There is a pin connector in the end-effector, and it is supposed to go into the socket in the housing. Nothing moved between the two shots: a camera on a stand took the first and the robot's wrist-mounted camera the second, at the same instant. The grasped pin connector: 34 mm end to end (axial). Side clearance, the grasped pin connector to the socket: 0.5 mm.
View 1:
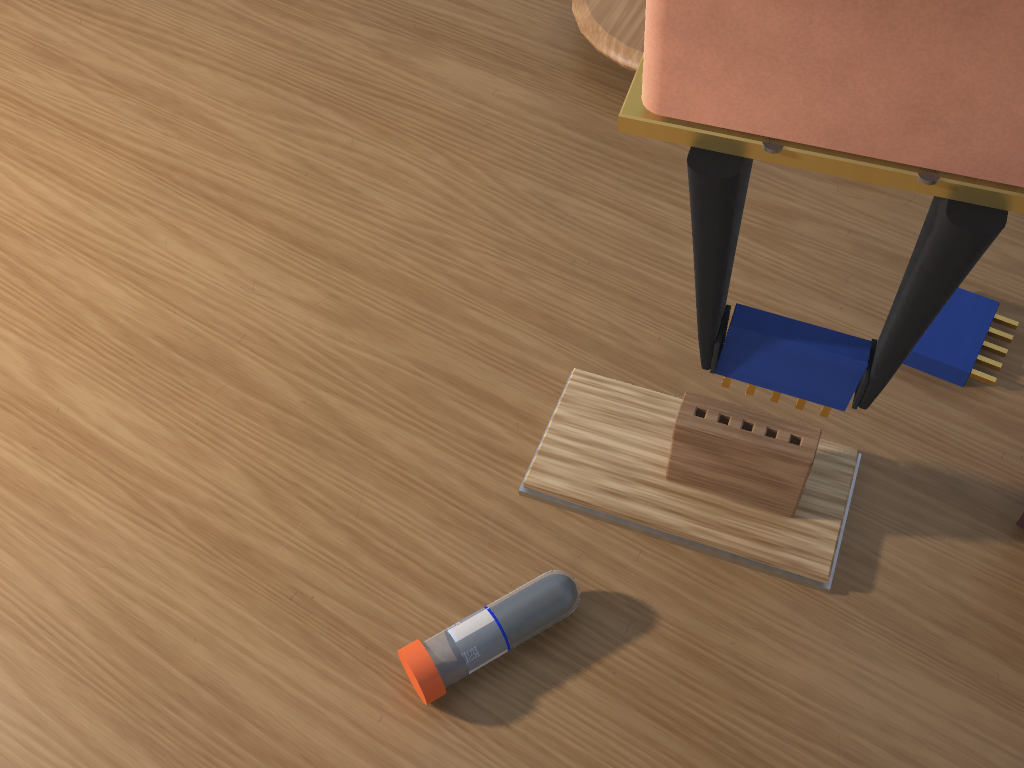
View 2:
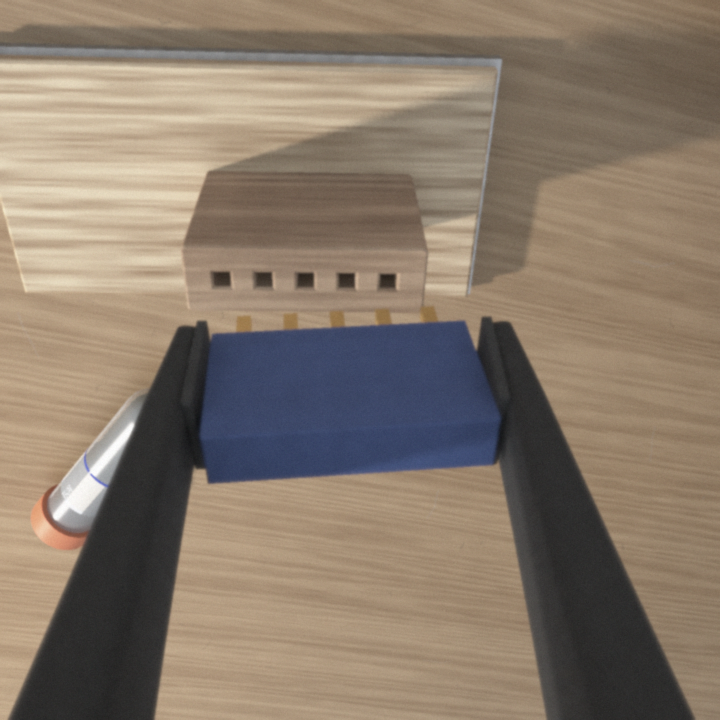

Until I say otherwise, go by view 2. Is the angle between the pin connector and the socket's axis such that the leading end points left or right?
Left
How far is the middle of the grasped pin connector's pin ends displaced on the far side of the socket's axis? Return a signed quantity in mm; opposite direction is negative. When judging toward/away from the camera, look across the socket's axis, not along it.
-2.0
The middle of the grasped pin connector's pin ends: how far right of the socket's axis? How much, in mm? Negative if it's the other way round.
5.8
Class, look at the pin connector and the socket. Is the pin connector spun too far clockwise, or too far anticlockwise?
anticlockwise
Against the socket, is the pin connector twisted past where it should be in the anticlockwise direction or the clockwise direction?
anticlockwise
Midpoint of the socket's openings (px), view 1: (747, 425)
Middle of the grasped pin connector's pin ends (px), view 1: (774, 399)
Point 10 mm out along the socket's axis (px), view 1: (752, 408)
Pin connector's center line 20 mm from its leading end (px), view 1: (789, 361)
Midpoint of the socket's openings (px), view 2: (305, 281)
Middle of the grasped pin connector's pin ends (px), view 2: (336, 316)
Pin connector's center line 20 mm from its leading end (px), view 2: (345, 388)
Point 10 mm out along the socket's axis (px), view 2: (303, 309)
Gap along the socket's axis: 15.3 mm
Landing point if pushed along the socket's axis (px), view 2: (336, 273)
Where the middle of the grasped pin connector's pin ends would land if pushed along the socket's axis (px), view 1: (766, 426)
